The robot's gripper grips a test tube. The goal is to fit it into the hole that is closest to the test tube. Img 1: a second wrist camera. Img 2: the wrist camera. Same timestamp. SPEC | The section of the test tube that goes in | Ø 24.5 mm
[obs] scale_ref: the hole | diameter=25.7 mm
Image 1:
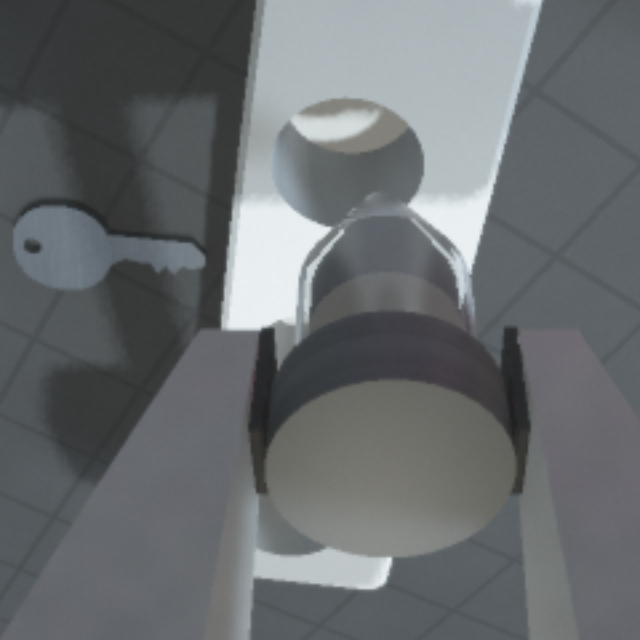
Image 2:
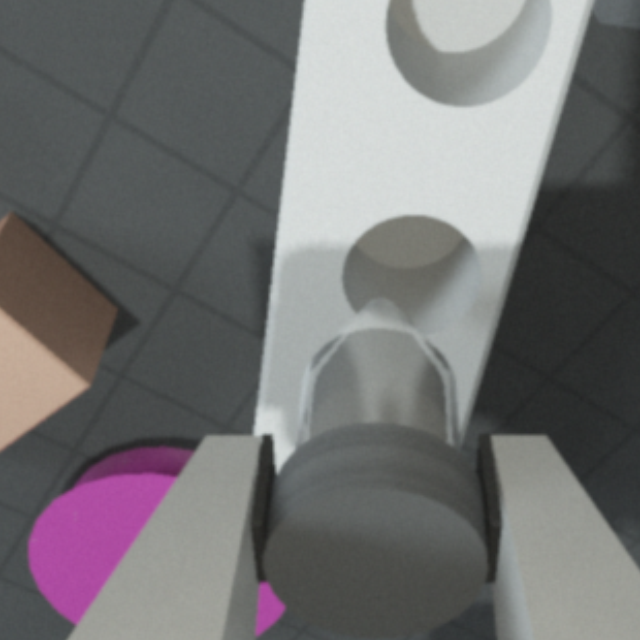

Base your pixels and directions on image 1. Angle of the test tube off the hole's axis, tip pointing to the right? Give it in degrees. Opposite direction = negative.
-1.1

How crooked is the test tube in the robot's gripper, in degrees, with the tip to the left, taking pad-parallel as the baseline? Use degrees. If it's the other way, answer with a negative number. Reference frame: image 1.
1.1

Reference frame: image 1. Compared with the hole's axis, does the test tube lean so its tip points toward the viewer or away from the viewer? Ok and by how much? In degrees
away, 1.6 deg

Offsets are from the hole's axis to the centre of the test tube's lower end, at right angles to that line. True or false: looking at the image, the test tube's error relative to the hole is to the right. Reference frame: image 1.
True

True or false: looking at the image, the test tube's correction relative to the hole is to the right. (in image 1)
False

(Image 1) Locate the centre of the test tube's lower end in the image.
(381, 207)

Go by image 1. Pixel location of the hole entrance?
(347, 165)

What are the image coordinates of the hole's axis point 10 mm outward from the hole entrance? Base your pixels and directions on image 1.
(345, 198)

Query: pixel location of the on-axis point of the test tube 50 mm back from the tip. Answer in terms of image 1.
(388, 422)

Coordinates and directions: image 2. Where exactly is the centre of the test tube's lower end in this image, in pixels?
(381, 313)

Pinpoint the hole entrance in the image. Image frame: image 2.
(411, 278)

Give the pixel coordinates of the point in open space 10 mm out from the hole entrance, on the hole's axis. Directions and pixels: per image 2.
(413, 307)

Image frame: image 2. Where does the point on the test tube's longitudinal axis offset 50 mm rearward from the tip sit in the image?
(376, 518)

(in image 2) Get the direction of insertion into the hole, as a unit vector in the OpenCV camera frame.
[0.00, -0.66, 0.75]

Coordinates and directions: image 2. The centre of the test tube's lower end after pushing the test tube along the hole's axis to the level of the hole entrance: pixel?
(380, 277)

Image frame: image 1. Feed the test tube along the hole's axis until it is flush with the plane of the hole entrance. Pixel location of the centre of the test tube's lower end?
(381, 167)

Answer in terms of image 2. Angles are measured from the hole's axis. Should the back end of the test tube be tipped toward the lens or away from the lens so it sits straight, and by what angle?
Toward the lens, 1.5°

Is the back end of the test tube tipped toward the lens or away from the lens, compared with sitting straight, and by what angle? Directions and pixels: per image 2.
Away from the lens, 1.5°
